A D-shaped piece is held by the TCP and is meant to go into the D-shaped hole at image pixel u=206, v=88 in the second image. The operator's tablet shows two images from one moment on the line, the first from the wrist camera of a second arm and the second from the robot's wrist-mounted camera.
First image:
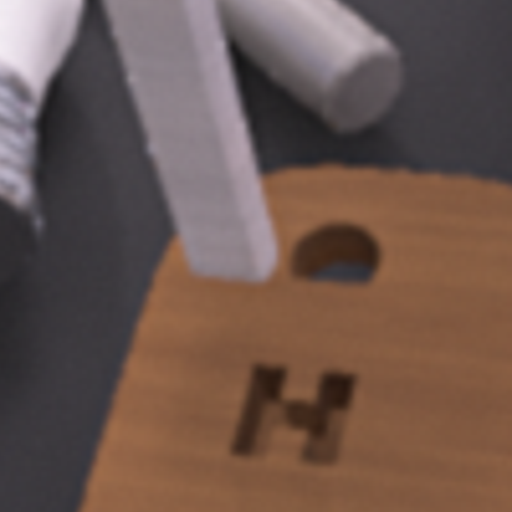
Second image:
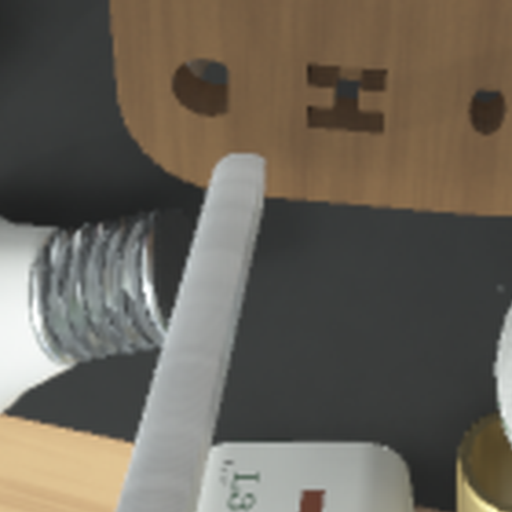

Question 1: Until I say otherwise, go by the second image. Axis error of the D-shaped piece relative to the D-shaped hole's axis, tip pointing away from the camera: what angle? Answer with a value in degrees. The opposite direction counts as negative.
+1
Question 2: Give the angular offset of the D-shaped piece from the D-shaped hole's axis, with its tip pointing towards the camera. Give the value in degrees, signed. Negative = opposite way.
-1
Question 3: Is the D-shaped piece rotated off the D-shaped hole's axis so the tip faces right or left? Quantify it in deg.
left, 1°
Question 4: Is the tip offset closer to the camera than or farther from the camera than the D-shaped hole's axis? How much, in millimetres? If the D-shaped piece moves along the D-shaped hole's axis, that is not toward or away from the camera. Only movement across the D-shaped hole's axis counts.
farther, 6.5 mm
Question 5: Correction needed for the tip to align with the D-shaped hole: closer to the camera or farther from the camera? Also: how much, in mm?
closer, 6.5 mm
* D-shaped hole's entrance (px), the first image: (335,259)
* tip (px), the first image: (234,259)
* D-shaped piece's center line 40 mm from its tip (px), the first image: (162,10)
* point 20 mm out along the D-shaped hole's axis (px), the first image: (311,147)
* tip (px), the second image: (246,177)
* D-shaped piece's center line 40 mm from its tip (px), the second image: (185,423)
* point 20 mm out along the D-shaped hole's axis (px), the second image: (173,180)
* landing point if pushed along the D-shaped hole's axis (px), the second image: (257,136)
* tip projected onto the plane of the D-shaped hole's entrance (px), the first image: (248,306)
